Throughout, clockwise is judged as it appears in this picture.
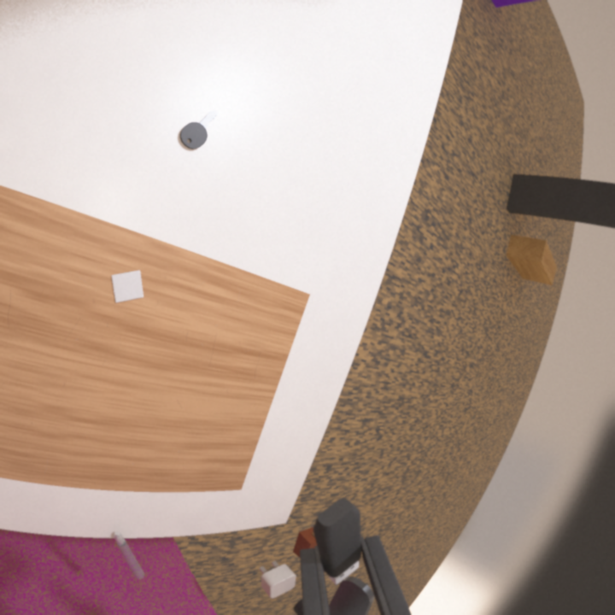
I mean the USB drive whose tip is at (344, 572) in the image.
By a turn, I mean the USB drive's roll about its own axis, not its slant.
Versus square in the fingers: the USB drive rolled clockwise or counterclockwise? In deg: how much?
counterclockwise, 31°
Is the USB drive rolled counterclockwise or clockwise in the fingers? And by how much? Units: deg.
counterclockwise, 31°
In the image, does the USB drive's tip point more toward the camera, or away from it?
away
